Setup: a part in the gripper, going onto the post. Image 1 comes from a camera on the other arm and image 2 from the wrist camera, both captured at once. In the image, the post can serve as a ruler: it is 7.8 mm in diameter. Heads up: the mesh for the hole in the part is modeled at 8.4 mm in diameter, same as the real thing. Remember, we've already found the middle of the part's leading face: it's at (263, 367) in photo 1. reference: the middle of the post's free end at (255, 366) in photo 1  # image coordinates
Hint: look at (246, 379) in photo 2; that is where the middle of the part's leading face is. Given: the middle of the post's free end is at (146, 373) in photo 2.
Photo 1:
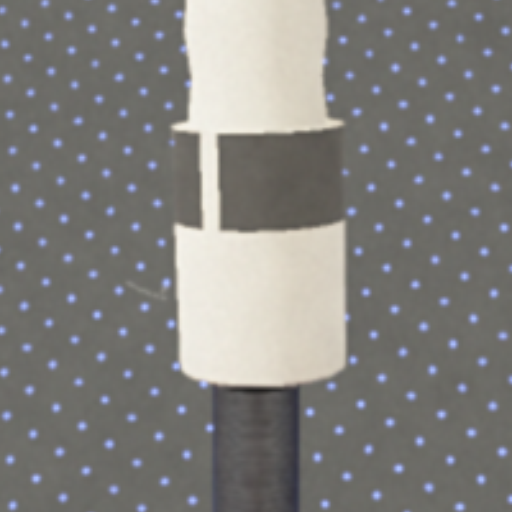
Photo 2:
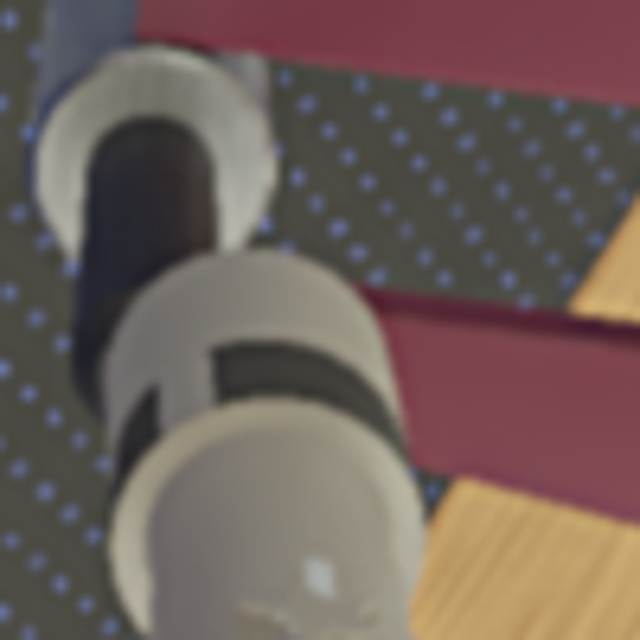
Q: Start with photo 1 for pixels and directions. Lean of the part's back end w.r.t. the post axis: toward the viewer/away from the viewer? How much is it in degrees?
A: Toward, 2°
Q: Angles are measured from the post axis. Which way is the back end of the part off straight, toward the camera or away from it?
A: Toward the camera, by 2°.
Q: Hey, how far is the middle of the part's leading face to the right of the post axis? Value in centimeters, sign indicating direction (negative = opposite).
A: 0.1
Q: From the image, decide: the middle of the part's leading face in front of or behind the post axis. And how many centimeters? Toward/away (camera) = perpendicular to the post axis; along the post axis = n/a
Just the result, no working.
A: In front, 0.5 cm
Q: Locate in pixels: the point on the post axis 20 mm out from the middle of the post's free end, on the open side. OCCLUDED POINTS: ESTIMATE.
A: (255, 132)
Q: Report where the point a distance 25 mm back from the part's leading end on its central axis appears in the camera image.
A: (256, 59)
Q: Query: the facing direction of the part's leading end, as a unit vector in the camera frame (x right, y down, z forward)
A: [0.02, 0.95, 0.33]
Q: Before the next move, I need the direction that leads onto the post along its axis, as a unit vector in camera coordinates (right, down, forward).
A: [0.00, 0.96, 0.29]
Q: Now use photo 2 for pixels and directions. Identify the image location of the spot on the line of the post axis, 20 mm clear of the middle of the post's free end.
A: (143, 526)
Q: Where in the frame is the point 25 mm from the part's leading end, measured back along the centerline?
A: (275, 592)
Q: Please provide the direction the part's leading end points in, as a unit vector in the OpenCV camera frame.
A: [-0.07, -0.30, 0.95]
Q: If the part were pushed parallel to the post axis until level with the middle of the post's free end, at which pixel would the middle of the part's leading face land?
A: (246, 372)
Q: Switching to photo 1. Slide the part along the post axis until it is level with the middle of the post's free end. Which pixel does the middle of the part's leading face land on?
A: (263, 378)
